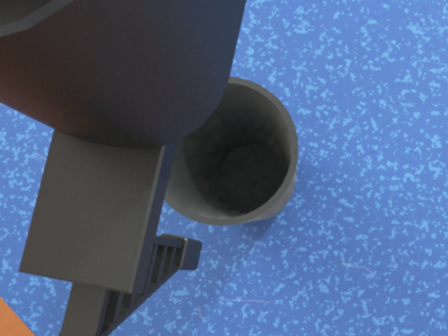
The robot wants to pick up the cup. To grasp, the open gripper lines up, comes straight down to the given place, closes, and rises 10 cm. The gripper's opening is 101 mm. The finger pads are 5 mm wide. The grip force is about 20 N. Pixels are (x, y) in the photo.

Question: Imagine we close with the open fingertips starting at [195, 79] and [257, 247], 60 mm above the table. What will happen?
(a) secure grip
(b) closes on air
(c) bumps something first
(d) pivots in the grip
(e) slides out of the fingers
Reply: a
